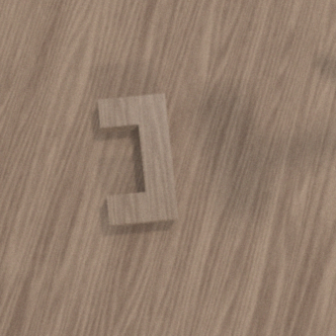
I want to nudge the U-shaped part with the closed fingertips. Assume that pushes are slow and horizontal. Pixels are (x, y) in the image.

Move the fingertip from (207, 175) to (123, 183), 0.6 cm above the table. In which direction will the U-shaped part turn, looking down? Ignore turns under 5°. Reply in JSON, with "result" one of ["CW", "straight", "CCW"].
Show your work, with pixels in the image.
In the image, it goes mostly left.
The center of mass is at (143, 159).
The push's line passes below the center of mass.
Pushing left, below the center of mass, turns it clockwise.
Answer: {"result": "CW"}
